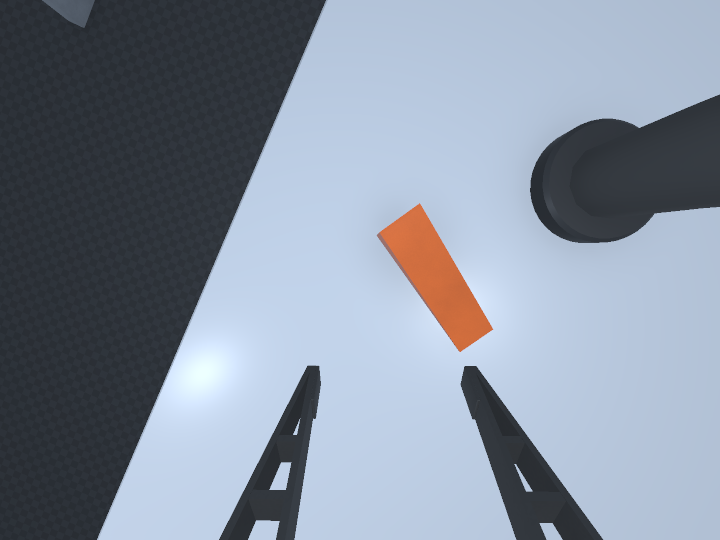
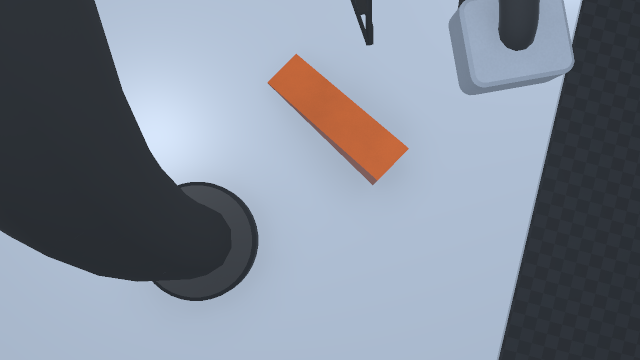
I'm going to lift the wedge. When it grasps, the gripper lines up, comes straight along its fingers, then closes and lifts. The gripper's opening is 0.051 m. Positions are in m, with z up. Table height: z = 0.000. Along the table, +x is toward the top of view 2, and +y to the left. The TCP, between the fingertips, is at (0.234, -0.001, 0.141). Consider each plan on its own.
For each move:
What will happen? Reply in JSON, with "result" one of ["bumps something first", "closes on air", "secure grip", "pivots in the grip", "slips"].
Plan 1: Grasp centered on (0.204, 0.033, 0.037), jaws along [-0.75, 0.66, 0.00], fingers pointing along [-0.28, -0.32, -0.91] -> {"result": "closes on air"}
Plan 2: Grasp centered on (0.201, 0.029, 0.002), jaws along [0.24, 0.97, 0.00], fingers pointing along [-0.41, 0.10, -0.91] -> {"result": "bumps something first"}
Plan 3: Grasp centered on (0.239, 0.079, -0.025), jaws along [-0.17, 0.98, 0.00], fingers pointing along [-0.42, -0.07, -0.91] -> {"result": "bumps something first"}
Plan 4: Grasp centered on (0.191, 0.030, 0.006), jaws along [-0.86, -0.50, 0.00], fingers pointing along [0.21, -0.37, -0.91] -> {"result": "bumps something first"}
